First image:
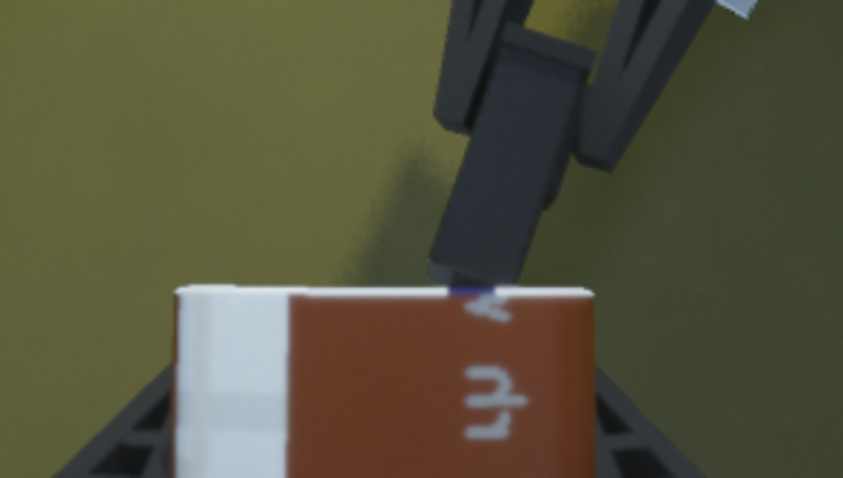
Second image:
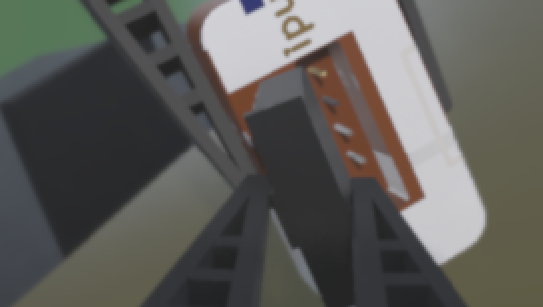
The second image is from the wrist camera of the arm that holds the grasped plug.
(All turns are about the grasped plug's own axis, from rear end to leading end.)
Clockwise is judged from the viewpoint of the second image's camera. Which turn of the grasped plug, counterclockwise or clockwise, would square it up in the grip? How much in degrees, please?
23° clockwise
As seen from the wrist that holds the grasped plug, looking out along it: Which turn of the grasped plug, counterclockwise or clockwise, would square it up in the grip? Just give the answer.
Clockwise
